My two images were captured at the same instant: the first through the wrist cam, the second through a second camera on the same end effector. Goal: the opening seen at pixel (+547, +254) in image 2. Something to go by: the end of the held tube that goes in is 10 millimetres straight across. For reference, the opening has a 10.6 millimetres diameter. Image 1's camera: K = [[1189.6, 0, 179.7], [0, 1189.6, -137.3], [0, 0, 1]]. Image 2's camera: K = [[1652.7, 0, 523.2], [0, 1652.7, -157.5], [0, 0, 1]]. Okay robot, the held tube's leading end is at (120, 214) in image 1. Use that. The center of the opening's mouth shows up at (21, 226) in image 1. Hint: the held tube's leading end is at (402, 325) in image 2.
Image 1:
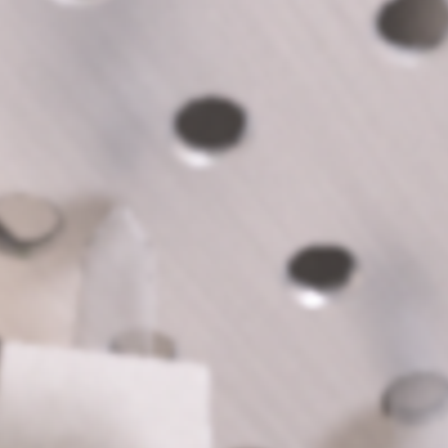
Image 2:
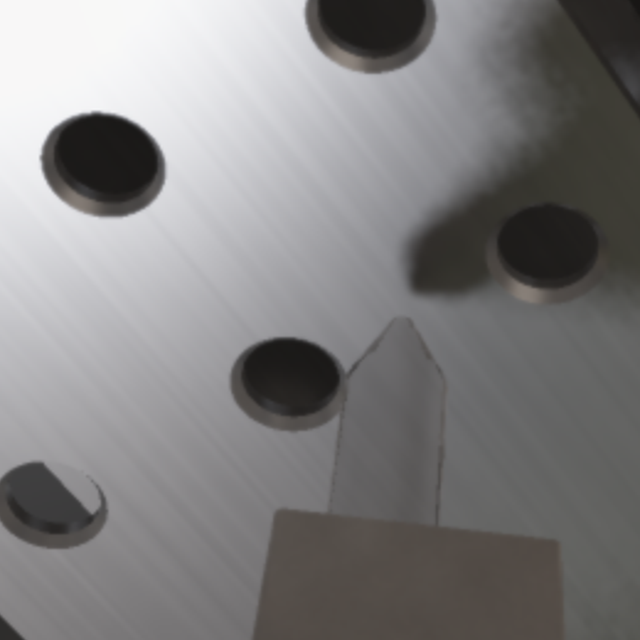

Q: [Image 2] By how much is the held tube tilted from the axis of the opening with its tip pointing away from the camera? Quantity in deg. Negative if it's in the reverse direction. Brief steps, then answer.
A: If it were straight, the held tube would be seen about 39° from end-on
It's seen about 41° from end-on
Its back end leans 41 - 39 = 2° away from the camera, so its tip points towards the camera
Answer: -2

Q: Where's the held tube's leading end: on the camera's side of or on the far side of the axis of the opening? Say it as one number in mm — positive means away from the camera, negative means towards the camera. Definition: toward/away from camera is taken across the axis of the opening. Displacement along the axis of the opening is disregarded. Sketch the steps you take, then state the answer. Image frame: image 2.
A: Image 2: tip at (402, 325), opening at (547, 254)
Image 1: tip at (120, 214), opening at (21, 226)
Let g be the gap along the axis, d the offset away from image 2's camera, and s the offset to the right in image 2
s ≈ -14.4 mm
In image 2 it looks 7.1 mm out along the axis: 0.6 g + 0.8 d + 0.06 s = 7.1
In image 1 it looks -3.1 mm out along the axis: 0.69 g - 0.72 d + 0.07 s = -3.1
Solving: g = 4.1 mm, d = 6.9 mm
Answer: 6.9

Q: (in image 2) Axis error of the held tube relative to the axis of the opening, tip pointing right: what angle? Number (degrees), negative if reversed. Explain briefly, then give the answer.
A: Tip at (402, 325)
20 mm back along its center line: (387, 475)
If it were straight, that would be at (383, 470)
The difference has a component of 3.9 px right
At about 11.03 px/mm, that's 3.9 / 11.03 = 0.4 mm
Its back end leans asin(0.4 / 20) = 1° that way, so its tip points left
Answer: -1
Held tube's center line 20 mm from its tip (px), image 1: (113, 323)
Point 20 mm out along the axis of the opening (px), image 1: (6, 335)
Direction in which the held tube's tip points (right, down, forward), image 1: [0.00, -0.42, 0.91]
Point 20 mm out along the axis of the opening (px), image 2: (547, 388)
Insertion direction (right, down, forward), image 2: [0.01, -0.39, 0.92]
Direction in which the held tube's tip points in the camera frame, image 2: [0.00, -0.42, 0.91]
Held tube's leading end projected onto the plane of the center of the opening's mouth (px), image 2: (405, 299)
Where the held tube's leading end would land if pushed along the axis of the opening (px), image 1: (121, 194)

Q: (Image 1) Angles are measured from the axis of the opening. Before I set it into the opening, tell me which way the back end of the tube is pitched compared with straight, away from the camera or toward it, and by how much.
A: Toward the camera by 2°

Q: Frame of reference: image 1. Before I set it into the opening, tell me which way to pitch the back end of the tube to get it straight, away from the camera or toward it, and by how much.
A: Away from the camera by 2°
